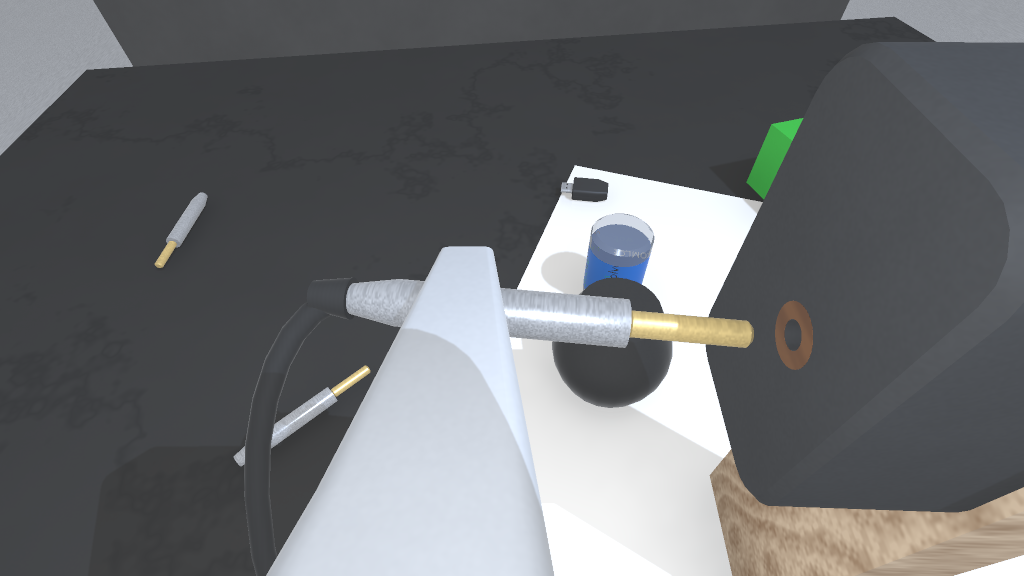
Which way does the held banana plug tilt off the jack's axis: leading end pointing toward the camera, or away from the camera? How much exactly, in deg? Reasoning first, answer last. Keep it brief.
Leading end at (749, 334)
50 mm back along its center line: (414, 304)
If it were straight, that would be at (412, 326)
The difference has a component of 0.5 px away from the camera
At about 1.59 px/mm, that's 0.5 / 1.59 = 0.3 mm
Its back end leans asin(0.3 / 50) = 0° that way
=> 0°

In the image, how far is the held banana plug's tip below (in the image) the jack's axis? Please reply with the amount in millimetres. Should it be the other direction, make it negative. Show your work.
Leading end at (749, 334), jack at (792, 335)
Gap along the axis ≈ 6.2 mm
Pushed straight in, it lands at (792, 335)
Its miss has a component of 0.6 px down in the image
Scale that way ≈ 6.87 px/mm
Offset = 0.6 / 6.87 = 0.1 mm
=> 0.1

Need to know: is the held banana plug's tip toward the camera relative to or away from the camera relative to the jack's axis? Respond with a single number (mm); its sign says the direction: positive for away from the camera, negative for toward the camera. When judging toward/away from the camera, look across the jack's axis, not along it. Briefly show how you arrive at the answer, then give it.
Leading end at (749, 334), jack at (792, 335)
Gap along the axis ≈ 6.2 mm
Pushed straight in, it lands at (792, 335)
Its miss has a component of 0.5 px away from the camera
Scale that way ≈ 3.74 px/mm
Offset = 0.5 / 3.74 = 0.1 mm
=> 0.1

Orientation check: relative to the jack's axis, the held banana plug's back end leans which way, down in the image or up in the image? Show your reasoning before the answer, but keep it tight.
Leading end at (749, 334)
50 mm back along its center line: (414, 304)
If it were straight, that would be at (412, 326)
The difference has a component of 22.6 px up in the image
At about 6.62 px/mm, that's 22.6 / 6.62 = 3.4 mm
Its back end leans asin(3.4 / 50) = 4° that way, so its leading end points down in the image
=> up

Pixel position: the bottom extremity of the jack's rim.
(793, 351)

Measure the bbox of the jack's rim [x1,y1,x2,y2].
[784, 318, 802, 351]

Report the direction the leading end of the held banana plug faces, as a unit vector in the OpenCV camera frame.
[0.99, 0.09, -0.05]

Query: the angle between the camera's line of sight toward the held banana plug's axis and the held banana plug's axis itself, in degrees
66°
